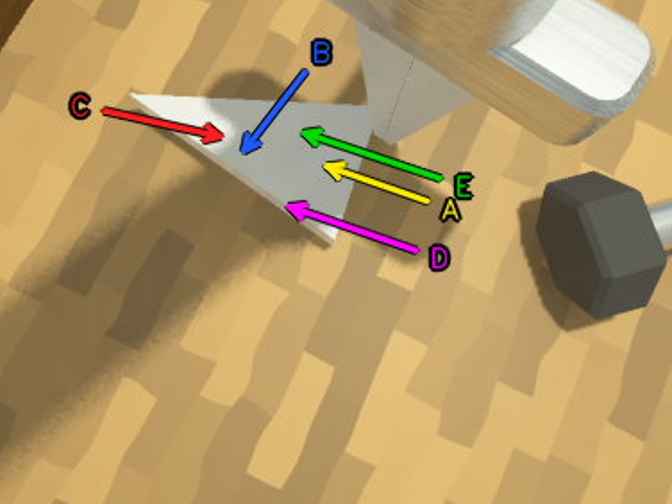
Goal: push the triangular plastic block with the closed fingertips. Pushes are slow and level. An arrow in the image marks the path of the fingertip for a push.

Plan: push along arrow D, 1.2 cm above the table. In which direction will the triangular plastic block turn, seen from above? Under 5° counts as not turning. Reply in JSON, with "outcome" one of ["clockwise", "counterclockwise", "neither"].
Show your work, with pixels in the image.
The push goes from (415, 250) to (289, 206).
In the image, it goes mostly left.
The center of mass is at (280, 151).
The push's line passes below the center of mass.
Pushing left, below the center of mass, turns it clockwise.
Answer: {"outcome": "clockwise"}
